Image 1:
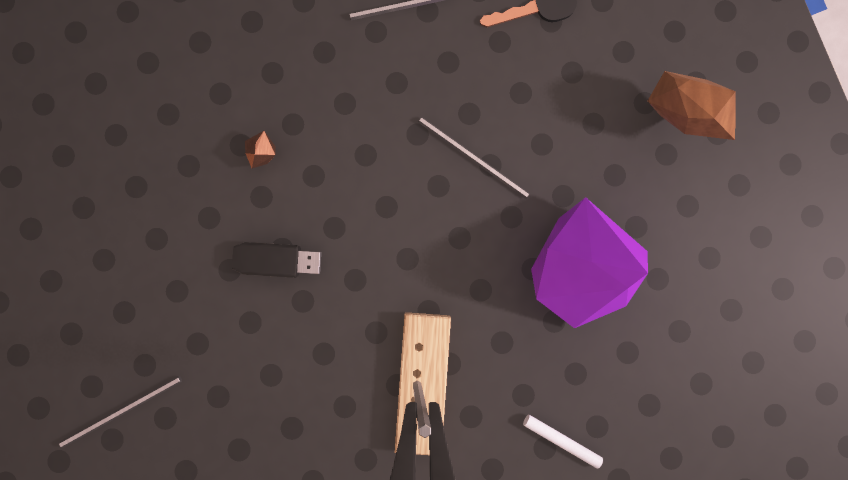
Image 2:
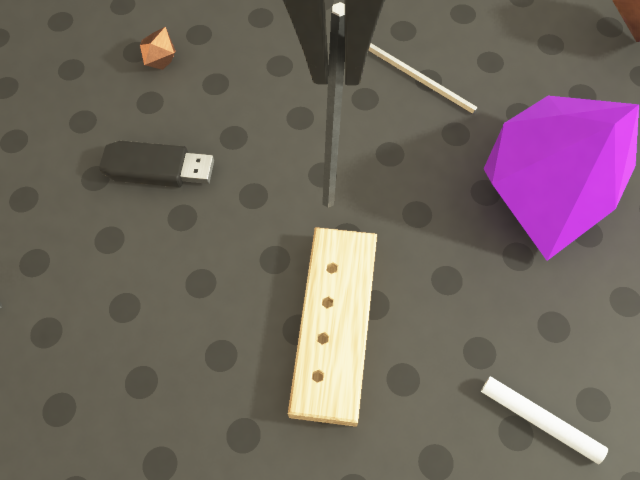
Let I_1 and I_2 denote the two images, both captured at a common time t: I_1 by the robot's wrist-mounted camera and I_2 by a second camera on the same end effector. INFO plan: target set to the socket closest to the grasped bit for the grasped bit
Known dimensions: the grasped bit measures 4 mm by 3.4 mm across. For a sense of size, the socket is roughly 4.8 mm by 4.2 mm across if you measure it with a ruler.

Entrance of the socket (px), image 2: (331, 267)
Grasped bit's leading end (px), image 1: (417, 384)
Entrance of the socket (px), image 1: (418, 347)
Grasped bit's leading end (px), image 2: (328, 202)
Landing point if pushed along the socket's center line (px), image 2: (329, 278)
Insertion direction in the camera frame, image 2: [0.02, 0.41, 0.91]
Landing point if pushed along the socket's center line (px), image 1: (417, 355)
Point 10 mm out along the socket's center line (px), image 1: (418, 350)
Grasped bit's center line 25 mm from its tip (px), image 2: (331, 153)
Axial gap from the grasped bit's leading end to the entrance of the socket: 0.063 m
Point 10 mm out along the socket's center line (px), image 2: (331, 258)
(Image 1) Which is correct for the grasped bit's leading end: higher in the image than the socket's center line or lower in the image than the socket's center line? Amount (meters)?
0.004 m lower
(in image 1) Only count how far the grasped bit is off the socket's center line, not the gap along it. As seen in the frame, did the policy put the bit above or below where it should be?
Below
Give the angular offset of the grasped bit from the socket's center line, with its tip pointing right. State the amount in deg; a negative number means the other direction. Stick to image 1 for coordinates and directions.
-2.1
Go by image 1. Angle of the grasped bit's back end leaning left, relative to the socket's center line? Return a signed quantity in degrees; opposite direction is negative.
-2.1
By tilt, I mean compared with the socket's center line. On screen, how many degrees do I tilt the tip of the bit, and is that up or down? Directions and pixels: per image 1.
3.9°, up
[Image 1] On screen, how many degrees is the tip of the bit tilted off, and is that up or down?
3.9°, down
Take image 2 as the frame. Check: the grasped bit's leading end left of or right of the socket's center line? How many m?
0.001 m left
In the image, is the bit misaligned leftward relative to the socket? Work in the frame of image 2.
Yes
